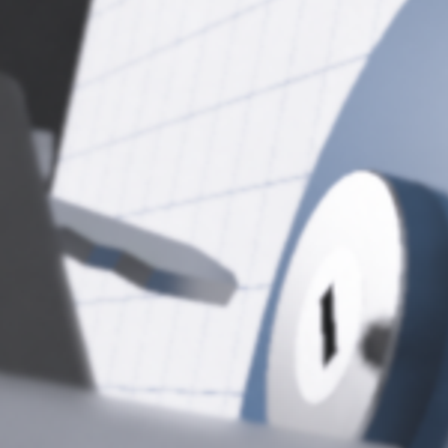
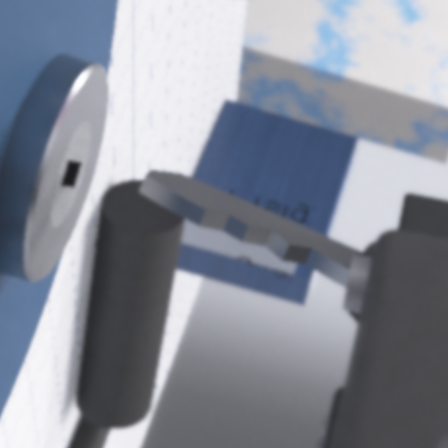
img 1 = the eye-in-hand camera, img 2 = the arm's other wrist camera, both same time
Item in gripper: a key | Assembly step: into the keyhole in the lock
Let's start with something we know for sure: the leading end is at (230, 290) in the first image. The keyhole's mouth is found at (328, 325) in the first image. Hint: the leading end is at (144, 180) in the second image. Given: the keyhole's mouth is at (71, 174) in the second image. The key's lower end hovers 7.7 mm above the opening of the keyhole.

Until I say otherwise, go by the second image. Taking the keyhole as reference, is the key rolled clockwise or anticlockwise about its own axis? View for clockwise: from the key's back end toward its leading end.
anticlockwise
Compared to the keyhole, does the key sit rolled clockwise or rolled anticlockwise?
anticlockwise
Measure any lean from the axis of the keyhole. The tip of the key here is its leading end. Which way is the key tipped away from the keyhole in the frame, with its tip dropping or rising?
rising
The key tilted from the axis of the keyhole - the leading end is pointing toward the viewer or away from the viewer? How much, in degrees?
toward, 0.5°
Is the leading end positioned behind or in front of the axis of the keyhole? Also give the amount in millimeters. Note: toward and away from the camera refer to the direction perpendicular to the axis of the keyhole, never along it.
behind, 2.2 mm
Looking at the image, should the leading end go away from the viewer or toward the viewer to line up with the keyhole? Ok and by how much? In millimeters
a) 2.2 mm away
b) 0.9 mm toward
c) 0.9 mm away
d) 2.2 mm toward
d
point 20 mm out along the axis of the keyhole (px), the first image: (91, 265)
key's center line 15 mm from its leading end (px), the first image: (63, 231)
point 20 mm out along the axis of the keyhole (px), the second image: (243, 223)
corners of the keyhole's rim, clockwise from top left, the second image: (67, 159), (81, 162), (74, 187), (59, 186)
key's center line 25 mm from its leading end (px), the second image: (345, 267)
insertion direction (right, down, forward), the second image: [-0.96, -0.28, -0.08]
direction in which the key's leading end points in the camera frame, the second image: [-0.91, -0.40, -0.08]
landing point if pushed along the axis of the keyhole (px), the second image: (79, 161)
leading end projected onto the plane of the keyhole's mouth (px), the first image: (319, 312)
